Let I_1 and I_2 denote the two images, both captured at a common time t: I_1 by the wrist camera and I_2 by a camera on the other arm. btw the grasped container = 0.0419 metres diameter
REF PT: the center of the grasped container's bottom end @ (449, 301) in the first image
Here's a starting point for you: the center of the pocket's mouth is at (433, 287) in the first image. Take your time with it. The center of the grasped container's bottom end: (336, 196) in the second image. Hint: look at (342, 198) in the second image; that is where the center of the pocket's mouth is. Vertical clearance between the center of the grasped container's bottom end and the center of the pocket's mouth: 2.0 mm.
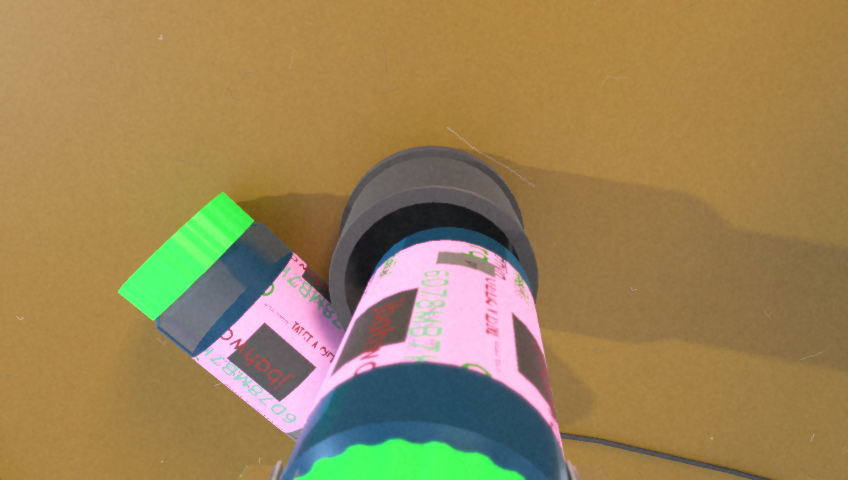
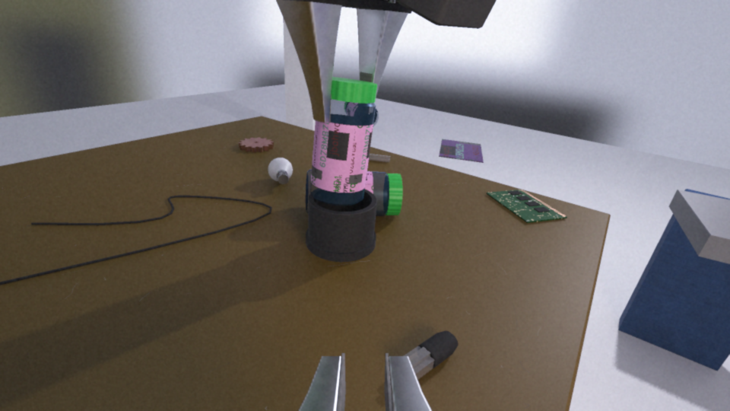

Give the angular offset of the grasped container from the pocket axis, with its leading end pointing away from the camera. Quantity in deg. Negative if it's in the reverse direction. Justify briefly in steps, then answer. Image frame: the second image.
If it were straight, the grasped container would be seen about 64° from end-on
It's seen about 69° from end-on
Its tail end leans 69 - 64 = 5° farther from the camera, so its leading end points closer to the camera
Answer: -5

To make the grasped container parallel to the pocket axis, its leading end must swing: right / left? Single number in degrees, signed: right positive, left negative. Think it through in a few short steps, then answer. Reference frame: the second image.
Leading end at (336, 196)
50 mm back along its center line: (343, 132)
If it were straight, that would be at (338, 133)
The difference has a component of 4.4 px right
At about 1.38 px/mm, that's 4.4 / 1.38 = 3.2 mm
Its tail end leans asin(3.2 / 50) = 4° that way, so its leading end points left
Answer: 4

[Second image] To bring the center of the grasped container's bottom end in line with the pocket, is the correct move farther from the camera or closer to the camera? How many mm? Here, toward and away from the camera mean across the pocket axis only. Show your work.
The second image: leading end at (336, 196), pocket at (342, 198)
The first image: leading end at (449, 301), pocket at (433, 287)
Let g be the gap along the axis, d the offset away from the second image's camera, and s the offset to the right in the second image
s ≈ -4.9 mm
In the second image it looks 1.3 mm out along the axis: 0.9 g + 0.44 d = 1.3
In the first image it looks 4.0 mm across the axis (right is positive): -0.78 d - 0.62 s = 4.0
Solving: g = 2.0 mm, d = -1.2 mm
Answer: Farther, 1.2 mm
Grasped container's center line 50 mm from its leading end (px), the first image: (433, 434)
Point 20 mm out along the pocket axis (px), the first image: (435, 326)
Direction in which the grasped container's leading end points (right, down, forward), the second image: [-0.13, 0.92, 0.38]
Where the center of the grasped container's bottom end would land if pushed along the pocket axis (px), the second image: (336, 198)
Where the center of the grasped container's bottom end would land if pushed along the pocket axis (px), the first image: (449, 297)
